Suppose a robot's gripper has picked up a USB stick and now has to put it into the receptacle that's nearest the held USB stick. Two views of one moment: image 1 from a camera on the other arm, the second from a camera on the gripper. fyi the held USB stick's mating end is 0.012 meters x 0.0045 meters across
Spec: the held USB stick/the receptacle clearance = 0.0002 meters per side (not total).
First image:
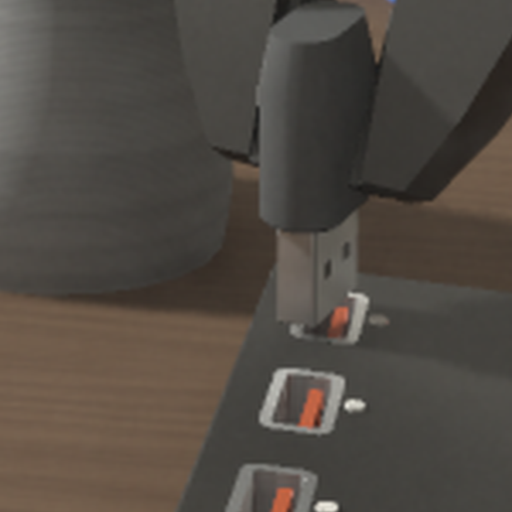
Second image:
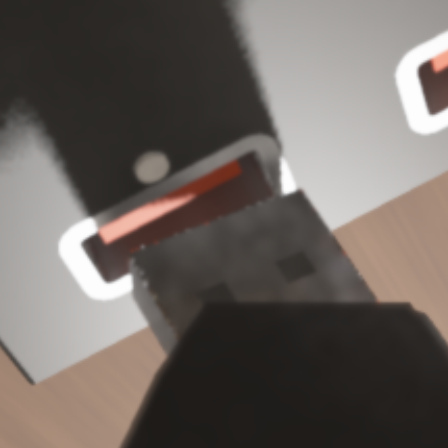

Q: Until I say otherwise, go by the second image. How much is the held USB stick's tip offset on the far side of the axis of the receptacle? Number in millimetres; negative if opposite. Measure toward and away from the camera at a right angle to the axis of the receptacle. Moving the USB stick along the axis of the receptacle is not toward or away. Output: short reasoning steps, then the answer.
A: The second image: leading end at (215,241), receptacle at (179,218)
The first image: leading end at (318,303), receptacle at (330,315)
Let g be the gap along the axis, d the offset away from the second image's camera, and s the offset to the right in the second image
s ≈ 1.4 mm
In the second image it looks 2.2 mm out along the axis: 0.74 g + 0.67 d - 0.01 s = 2.2
In the first image it looks -1.5 mm across the axis (right is positive): -1.0 d - 0.1 s = -1.5
Solving: g = 1.8 mm, d = 1.4 mm
So: 1.4

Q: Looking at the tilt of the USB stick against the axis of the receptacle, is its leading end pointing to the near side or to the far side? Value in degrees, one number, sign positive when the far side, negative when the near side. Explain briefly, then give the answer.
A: If it were straight, the USB stick would be seen about 49° from end-on
It's seen about 54° from end-on
Its tail end leans 54 - 49 = 5° to the far side, so its leading end points to the near side
So: -5

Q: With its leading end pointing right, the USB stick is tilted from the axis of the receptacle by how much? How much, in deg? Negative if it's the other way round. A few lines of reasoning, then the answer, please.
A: Leading end at (215,241)
10 mm back along its center line: (289,356)
If it were straight, that would be at (274,356)
The difference has a component of 13.2 px right
At about 16.75 px/mm, that's 13.2 / 16.75 = 0.8 mm
Its tail end leans asin(0.8 / 10) = 5° that way, so its leading end points left
So: -5

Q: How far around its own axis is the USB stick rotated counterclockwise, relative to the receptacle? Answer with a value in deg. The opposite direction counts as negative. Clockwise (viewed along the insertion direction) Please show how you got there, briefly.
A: Across its leading end, its midline runs from (128,274) to (300,208)
Matched to the receptacle, that would run from (133,290) to (297,191)
So it's rolled about 16° clockwise
So: -16
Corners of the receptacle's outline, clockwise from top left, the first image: (315,292), (358,297), (346,340), (300,334)
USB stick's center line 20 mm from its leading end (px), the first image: (318,136)
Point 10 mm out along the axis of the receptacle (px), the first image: (338,231)
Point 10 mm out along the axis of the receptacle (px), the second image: (236,333)
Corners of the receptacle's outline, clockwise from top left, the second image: (75,241), (257,146), (278,197), (105,287)
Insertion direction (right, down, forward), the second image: [-0.38, -0.78, 0.49]
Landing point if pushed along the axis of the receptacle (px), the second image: (205,221)
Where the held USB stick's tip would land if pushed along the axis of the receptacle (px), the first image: (316,318)
